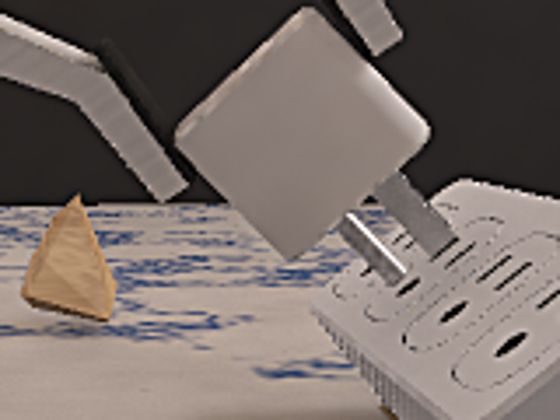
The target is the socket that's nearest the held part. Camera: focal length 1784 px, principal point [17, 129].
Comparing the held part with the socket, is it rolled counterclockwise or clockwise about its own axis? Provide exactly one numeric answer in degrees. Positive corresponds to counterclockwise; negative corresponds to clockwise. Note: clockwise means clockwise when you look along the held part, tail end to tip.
-8.8

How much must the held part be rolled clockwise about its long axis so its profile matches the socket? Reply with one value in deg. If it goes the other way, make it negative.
-8.8

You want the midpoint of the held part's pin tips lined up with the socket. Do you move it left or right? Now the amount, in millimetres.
Right, 0.3 mm

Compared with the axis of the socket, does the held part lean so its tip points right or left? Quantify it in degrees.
Right, 5.1 degrees
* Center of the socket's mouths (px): [431, 268]
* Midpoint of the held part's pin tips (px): [422, 259]
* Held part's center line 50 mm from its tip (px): [244, 74]
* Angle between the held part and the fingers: 8.4 degrees
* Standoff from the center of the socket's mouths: 2.5 mm
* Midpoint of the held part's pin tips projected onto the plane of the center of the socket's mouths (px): [430, 269]
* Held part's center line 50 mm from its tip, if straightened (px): [261, 59]
